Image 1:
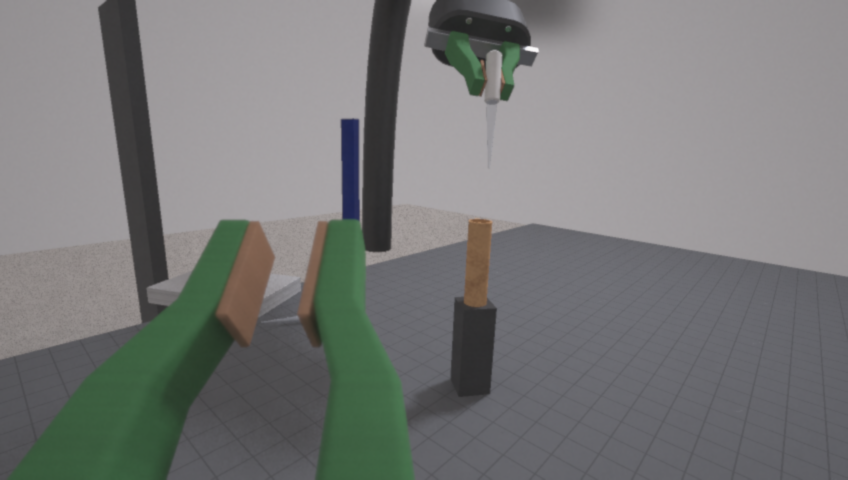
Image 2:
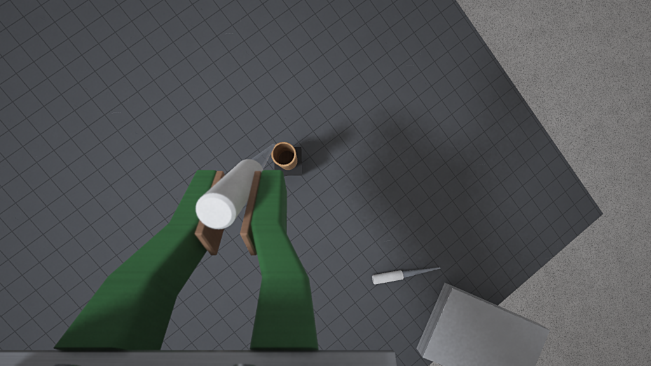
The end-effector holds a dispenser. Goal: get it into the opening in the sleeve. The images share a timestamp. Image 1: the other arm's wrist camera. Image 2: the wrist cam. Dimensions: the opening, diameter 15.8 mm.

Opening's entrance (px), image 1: (480, 220)
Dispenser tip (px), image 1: (488, 168)
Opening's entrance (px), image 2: (283, 154)
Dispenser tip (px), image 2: (273, 145)
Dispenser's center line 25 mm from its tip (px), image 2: (264, 155)
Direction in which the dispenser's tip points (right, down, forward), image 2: [0.00, -0.35, 0.94]
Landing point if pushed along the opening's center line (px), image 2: (279, 152)
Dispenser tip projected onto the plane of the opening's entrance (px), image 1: (485, 221)
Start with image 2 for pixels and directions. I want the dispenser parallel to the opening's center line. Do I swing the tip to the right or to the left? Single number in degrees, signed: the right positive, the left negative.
-5
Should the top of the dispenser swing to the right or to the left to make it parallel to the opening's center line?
Right
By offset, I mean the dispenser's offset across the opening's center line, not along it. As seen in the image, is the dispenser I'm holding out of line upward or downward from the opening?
upward
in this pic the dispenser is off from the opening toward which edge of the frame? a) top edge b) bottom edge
a
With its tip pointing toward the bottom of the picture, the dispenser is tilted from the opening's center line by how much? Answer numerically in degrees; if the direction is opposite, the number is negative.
-20
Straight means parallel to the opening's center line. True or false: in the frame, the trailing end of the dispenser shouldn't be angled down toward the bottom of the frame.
True
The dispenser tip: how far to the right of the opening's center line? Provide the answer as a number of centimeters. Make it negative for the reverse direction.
-0.3
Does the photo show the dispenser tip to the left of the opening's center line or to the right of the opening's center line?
Left
